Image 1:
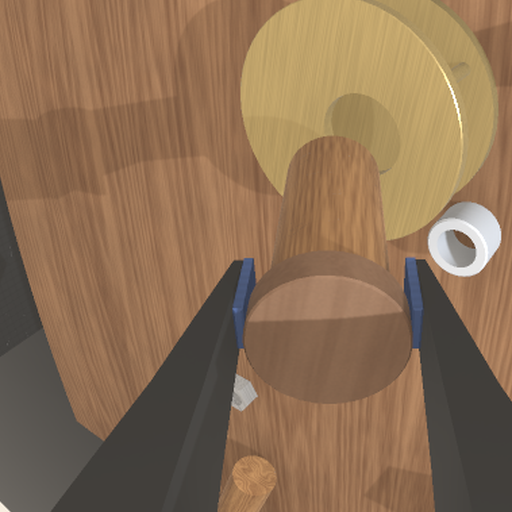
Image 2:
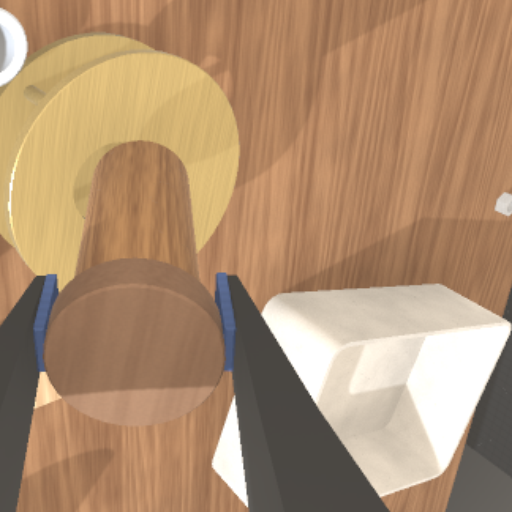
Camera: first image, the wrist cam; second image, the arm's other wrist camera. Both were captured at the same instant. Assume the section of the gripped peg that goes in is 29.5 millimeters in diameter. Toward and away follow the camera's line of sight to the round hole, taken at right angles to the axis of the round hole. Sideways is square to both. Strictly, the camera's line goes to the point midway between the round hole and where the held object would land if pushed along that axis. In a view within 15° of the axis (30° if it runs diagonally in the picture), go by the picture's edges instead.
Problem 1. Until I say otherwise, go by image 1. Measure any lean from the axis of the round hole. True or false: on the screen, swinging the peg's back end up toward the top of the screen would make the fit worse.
False

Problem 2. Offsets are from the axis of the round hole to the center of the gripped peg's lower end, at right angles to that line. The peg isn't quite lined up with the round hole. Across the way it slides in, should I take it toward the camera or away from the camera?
toward

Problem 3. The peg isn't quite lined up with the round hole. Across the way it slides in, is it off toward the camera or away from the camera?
away

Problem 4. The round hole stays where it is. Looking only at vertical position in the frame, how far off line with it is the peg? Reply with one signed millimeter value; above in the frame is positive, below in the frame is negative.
-6 mm

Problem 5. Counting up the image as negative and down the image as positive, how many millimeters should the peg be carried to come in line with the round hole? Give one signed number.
-6 mm

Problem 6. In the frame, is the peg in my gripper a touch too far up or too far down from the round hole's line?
down

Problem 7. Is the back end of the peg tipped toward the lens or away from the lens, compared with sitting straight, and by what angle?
Toward the lens, 25°

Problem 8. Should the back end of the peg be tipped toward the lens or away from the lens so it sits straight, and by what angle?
Away from the lens, 25°

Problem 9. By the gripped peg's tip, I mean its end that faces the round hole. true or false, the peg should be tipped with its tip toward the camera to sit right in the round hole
true
